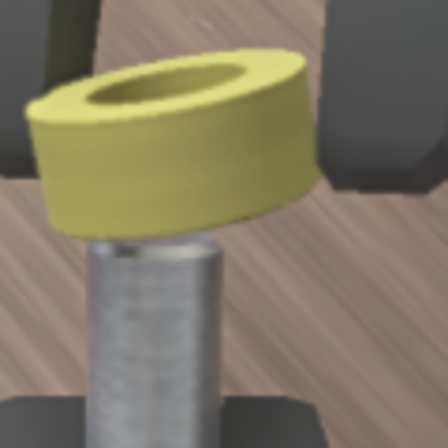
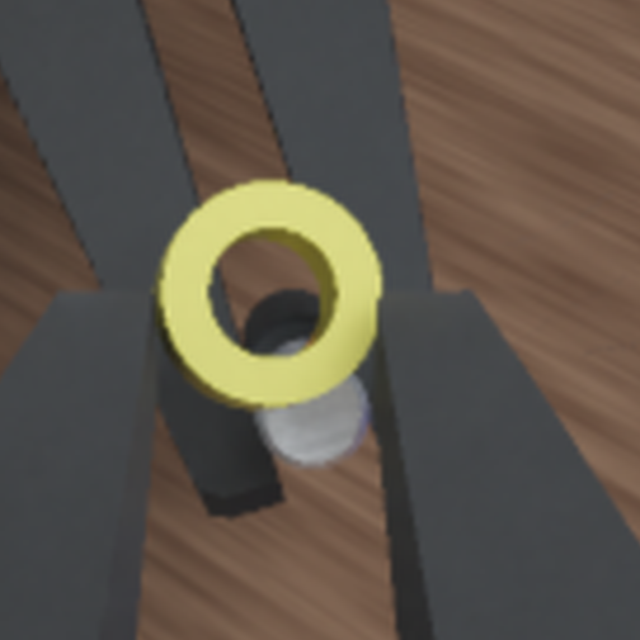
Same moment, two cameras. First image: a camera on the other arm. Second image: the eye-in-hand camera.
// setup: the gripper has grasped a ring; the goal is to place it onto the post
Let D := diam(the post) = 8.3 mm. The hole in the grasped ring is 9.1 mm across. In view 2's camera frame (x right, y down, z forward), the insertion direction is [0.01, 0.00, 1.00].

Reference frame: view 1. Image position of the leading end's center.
[185, 201]

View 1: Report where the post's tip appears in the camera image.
[155, 237]

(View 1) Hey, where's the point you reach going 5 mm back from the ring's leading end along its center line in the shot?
[170, 113]

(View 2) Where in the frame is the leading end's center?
[258, 302]

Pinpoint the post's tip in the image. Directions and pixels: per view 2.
[312, 413]

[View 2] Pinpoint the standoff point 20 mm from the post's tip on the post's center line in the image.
[319, 438]

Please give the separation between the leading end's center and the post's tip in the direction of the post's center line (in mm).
3.5

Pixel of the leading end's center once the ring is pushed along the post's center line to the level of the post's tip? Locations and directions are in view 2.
[258, 301]

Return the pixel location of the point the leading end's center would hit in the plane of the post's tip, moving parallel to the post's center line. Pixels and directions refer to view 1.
[184, 263]

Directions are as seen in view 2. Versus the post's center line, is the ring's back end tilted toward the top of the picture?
Yes

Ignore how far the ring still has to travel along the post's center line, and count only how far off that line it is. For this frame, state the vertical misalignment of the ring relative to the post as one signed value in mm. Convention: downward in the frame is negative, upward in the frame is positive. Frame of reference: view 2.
+8.2 mm

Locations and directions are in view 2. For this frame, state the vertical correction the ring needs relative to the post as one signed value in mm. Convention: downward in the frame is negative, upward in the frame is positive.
-8.2 mm

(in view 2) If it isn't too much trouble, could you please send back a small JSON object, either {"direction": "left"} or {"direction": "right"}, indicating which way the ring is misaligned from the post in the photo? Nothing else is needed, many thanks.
{"direction": "left"}

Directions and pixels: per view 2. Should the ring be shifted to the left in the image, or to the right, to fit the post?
It should be shifted to the right.

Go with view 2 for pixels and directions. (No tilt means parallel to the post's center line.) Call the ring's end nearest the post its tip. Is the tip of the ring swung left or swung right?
It's swung left.
